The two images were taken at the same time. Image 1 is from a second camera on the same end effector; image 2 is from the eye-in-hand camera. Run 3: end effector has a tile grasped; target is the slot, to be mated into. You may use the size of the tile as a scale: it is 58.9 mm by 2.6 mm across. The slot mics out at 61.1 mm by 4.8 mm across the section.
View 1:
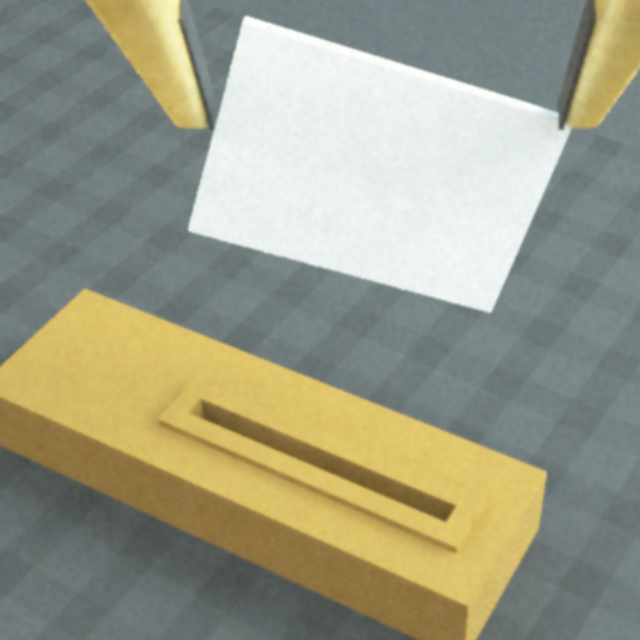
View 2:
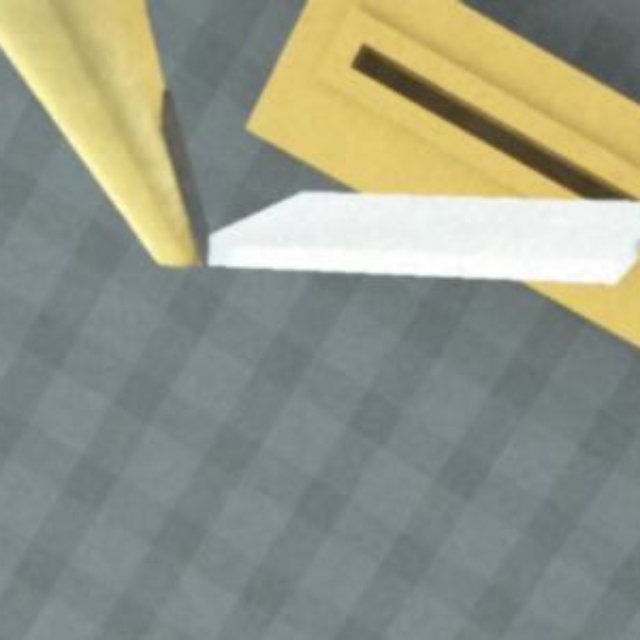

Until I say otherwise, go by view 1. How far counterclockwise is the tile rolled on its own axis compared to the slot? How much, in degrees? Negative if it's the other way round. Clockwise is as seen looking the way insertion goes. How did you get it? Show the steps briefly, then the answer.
Across its leading end, its midline runs from [188, 228] to [489, 309]
Matched to the slot, that would run from [214, 198] to [479, 345]
So it's rolled about 28° counterclockwise
Answer: 28
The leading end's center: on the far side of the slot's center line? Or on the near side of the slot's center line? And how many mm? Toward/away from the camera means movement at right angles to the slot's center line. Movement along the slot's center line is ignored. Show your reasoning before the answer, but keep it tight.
Leading end at [343, 269], slot at [317, 457]
Gap along the axis ≈ 40.4 mm
Pushed straight in, it lands at [348, 416]
Its miss has a component of 39.5 px to the far side
Scale that way ≈ 3.6 px/mm
Offset = 39.5 / 3.6 = 11.0 mm
Answer: 11.0 mm to the far side
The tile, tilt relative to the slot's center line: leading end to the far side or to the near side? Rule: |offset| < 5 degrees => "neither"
near side
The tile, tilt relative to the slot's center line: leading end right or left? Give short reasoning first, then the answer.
Leading end at [343, 269]
30 mm back along its center line: [393, 126]
If it were straight, that would be at [338, 134]
The difference has a component of 56.3 px right
At about 5.8 px/mm, that's 56.3 / 5.8 = 9.7 mm
Its back end leans asin(9.7 / 30) = 19° that way, so its leading end points left
Answer: left
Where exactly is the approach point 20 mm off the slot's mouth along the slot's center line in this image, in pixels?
[313, 389]
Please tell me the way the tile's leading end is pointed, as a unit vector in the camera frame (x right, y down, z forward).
[-0.31, 0.79, 0.53]
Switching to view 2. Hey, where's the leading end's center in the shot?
[481, 206]
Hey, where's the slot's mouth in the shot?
[508, 140]
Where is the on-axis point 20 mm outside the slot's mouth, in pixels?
[514, 135]
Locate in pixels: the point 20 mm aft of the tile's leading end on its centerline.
[441, 231]
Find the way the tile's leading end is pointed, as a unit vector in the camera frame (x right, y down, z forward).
[0.31, -0.39, 0.87]
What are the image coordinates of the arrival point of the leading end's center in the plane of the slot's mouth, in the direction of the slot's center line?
[473, 206]
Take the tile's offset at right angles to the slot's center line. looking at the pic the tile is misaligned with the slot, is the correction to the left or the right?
to the right
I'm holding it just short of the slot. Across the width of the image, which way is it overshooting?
To the left.
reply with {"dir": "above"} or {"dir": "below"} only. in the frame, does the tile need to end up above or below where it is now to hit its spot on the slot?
{"dir": "above"}
